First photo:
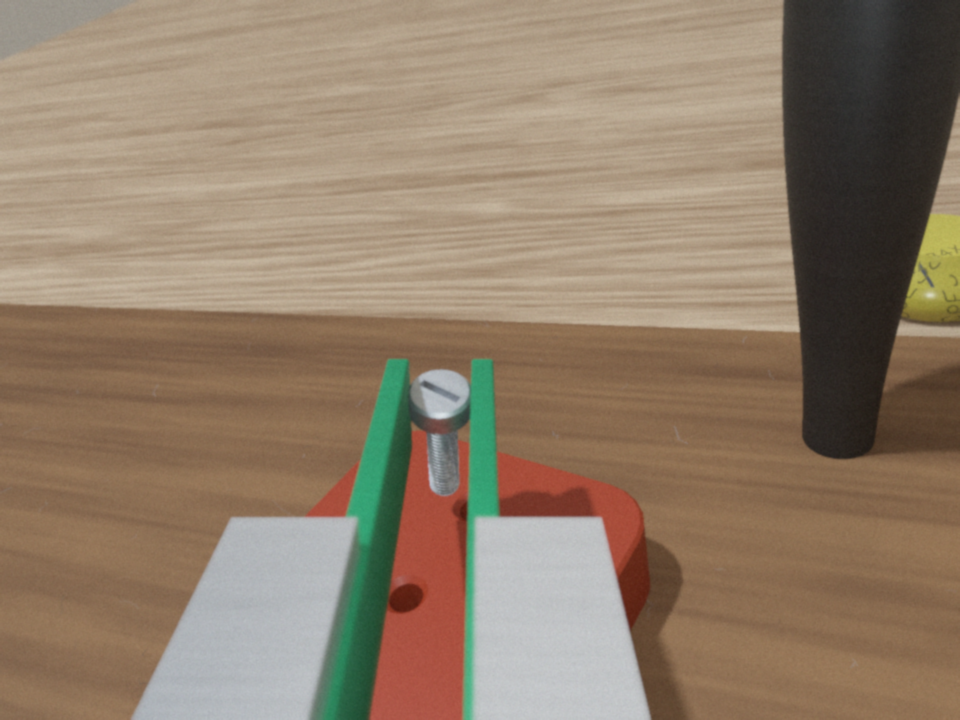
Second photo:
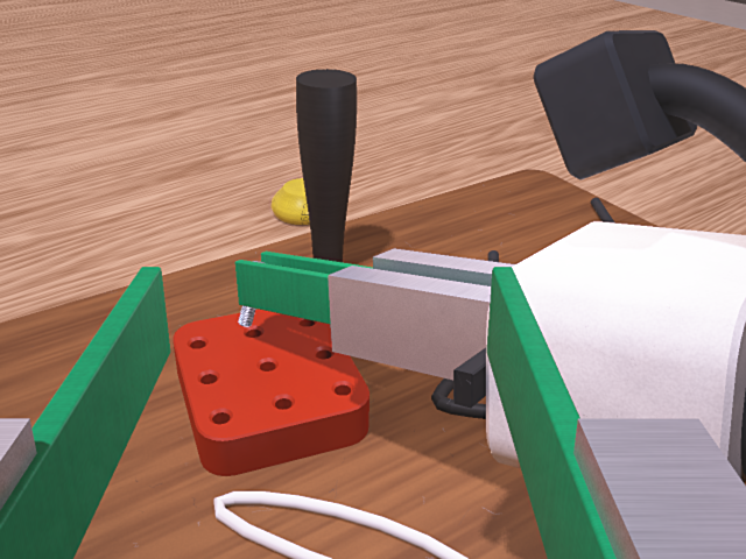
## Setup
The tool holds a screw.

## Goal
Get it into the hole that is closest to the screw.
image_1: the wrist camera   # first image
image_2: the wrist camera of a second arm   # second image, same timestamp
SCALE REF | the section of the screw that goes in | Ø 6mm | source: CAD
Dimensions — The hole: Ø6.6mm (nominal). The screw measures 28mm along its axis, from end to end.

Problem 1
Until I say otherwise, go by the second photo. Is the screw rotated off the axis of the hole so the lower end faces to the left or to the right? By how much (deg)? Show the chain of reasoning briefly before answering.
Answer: Lower end at (245, 323)
10 mm back along its center line: (250, 303)
If it were straight, that would be at (243, 303)
The difference has a component of 6.4 px to the right
At about 2.43 px/mm, that's 6.4 / 2.43 = 2.6 mm
Its upper end leans asin(2.6 / 10) = 15° that way, so its lower end points to the left
Final answer: 15° left
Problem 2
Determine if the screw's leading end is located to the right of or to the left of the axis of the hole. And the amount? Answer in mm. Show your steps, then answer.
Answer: Lower end at (245, 323), hole at (253, 331)
Gap along the axis ≈ 7.0 mm
Pushed straight in, it lands at (246, 336)
Its miss has a component of 7.8 px to the left
Scale that way ≈ 2.36 px/mm
Offset = 7.8 / 2.36 = 3.3 mm
Final answer: 3.3 mm left
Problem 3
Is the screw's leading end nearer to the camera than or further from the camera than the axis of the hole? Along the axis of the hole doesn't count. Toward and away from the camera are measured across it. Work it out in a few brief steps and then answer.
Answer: The second photo: lower end at (245, 323), hole at (253, 331)
The first photo: lower end at (444, 484), hole at (474, 505)
Let g be the gap along the axis, d the offset away from the second photo's camera, and s the offset to the right in the second photo
s ≈ -3.3 mm
In the second photo it looks 3.8 mm out along the axis: 0.81 g + 0.59 d = 3.8
In the first photo it looks -4.6 mm across the axis (right is positive): 0.82 d + 0.57 s = -4.6
Solving: g = 7.1 mm, d = -3.3 mm
Final answer: nearer
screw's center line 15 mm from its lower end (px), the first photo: (442, 437)
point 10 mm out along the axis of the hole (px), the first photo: (464, 470)
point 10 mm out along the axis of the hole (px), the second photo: (252, 312)
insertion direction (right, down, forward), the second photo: [-0.02, 0.85, 0.52]
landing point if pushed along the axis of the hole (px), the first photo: (452, 509)
